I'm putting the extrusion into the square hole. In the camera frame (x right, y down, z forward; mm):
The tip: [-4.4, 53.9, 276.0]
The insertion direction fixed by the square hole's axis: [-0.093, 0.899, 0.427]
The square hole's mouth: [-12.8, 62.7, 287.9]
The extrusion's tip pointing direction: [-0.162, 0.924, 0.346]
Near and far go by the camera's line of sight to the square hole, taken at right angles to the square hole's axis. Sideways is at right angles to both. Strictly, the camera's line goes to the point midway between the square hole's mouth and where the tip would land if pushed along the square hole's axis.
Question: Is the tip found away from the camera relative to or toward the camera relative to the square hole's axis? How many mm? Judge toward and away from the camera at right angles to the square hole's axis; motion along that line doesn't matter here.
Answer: Toward, 7 mm

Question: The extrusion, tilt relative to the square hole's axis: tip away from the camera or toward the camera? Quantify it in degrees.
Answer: Toward, 5 degrees

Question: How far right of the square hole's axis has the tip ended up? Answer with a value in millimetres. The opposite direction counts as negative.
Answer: +7

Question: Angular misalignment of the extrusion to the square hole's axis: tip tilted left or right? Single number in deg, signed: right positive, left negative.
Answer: -4
